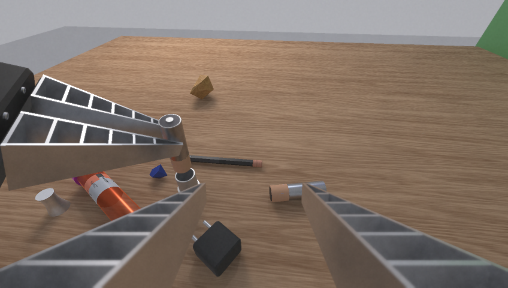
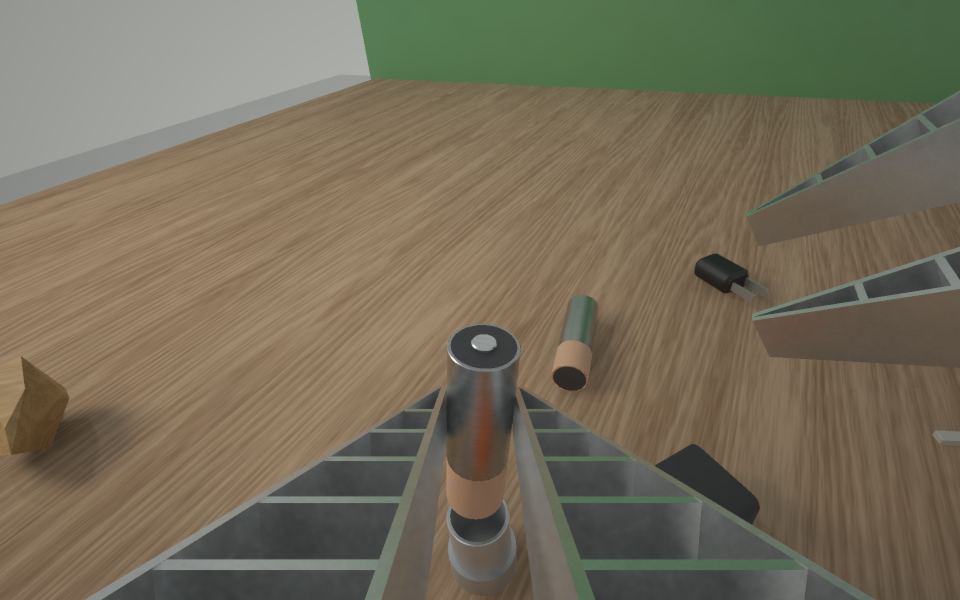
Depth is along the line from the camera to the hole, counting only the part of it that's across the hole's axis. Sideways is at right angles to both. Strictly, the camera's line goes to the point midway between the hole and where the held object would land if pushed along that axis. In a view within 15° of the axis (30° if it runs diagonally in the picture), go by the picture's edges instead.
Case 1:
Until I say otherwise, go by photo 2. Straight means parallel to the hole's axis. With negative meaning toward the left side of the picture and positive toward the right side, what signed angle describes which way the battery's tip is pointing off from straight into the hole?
-6.5°

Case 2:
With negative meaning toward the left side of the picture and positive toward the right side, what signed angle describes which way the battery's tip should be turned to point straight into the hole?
+6.5°

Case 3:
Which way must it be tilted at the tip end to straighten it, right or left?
right
